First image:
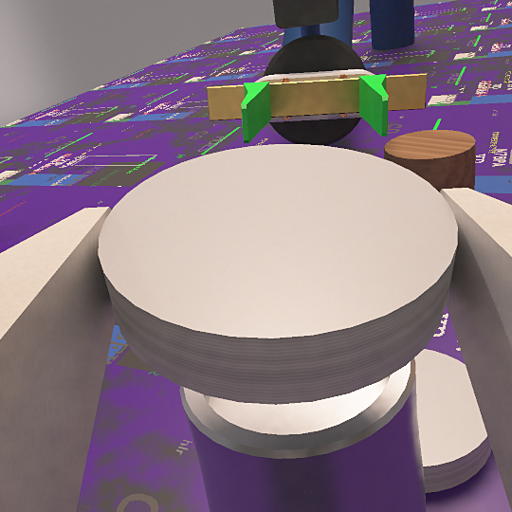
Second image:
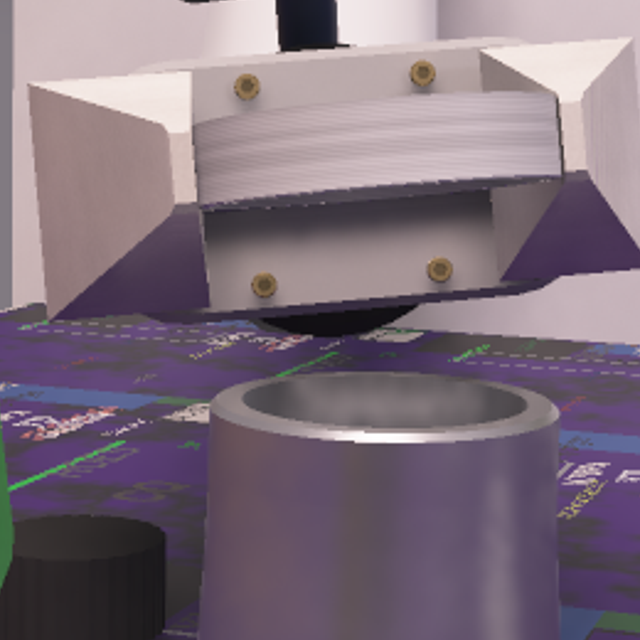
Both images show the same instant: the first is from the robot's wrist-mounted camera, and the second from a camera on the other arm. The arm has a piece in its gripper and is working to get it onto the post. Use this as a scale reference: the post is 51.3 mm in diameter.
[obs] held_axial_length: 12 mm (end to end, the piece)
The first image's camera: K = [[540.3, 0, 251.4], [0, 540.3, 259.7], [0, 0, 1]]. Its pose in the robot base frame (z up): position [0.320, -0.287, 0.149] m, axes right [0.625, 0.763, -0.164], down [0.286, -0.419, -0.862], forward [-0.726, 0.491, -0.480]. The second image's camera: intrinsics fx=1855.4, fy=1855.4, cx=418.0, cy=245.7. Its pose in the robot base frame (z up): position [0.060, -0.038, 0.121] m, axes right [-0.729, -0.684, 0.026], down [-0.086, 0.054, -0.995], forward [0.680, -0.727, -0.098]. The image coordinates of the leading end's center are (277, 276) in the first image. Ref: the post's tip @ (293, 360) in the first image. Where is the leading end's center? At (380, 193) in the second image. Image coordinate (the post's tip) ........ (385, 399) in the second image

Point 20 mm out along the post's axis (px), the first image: (280, 283)
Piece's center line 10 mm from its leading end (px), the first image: (274, 227)
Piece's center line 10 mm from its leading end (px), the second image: (374, 128)
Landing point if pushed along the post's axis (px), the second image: (375, 384)
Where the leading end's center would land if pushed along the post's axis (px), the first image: (298, 402)
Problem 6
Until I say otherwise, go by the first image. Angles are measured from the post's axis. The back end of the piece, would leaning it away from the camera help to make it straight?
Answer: Yes
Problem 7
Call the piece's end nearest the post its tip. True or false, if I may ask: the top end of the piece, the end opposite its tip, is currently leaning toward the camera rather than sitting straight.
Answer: True
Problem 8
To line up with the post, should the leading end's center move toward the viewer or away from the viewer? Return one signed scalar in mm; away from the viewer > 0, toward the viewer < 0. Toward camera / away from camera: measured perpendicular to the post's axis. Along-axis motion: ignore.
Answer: 13
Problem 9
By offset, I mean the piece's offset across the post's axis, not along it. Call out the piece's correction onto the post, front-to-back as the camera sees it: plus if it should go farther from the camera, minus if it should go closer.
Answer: +13 mm
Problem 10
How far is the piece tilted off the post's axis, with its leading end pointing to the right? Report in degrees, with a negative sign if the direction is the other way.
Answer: -5
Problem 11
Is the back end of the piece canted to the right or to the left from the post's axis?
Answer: Right
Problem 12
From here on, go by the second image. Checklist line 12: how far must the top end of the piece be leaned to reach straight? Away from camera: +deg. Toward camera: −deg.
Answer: -6°
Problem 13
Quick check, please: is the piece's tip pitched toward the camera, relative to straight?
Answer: Yes
